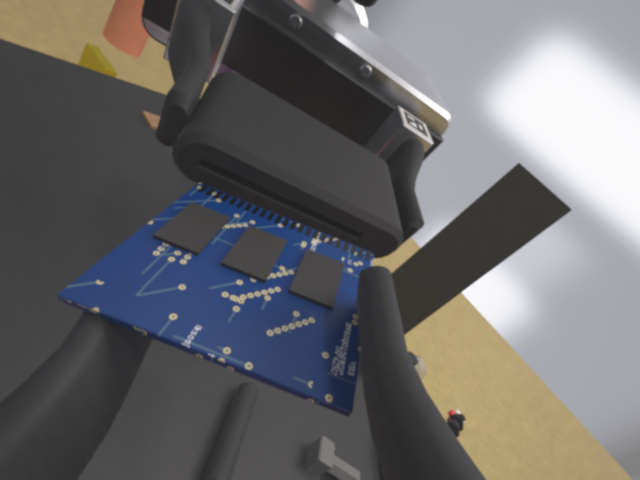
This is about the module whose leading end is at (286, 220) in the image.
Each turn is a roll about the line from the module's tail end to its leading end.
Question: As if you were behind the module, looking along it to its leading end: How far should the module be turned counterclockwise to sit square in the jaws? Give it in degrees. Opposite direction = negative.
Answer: 19.0
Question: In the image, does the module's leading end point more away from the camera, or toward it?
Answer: away
